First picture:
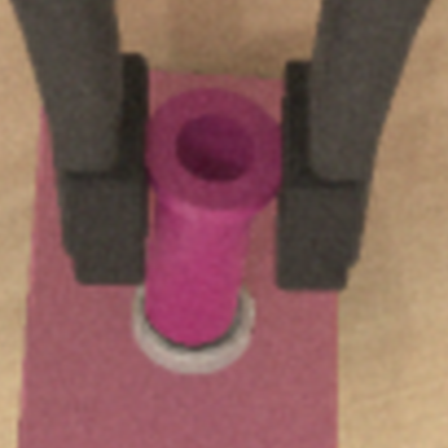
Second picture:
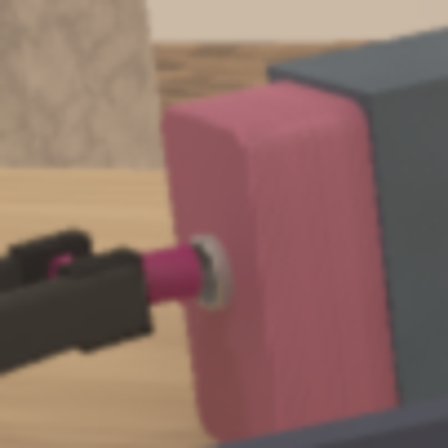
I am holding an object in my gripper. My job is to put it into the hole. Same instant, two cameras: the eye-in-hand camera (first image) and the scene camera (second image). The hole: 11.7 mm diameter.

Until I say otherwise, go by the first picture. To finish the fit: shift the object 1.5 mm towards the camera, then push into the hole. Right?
No. That move goes the wrong way. Swing the object's back end 3.0° left, pivoting on its tip. Shift the object 1.5 mm away from the camera. Then slide it straight in.
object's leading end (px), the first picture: [189, 303]
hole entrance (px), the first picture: [193, 307]
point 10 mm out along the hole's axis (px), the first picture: [198, 250]
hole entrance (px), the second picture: [202, 274]
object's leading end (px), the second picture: [190, 270]
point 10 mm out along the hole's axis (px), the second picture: [154, 286]
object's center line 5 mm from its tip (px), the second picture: [165, 275]
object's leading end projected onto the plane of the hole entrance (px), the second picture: [202, 267]
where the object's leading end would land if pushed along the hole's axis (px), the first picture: [188, 318]
